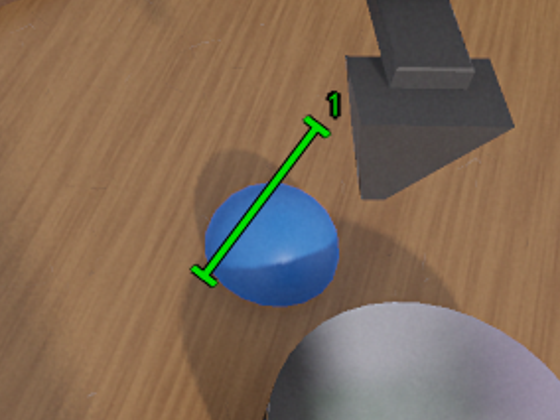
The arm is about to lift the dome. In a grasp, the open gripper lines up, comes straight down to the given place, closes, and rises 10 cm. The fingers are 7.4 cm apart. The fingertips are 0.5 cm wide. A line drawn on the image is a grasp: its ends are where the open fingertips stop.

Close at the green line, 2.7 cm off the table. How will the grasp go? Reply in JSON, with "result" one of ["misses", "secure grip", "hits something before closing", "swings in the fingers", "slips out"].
{"result": "misses"}
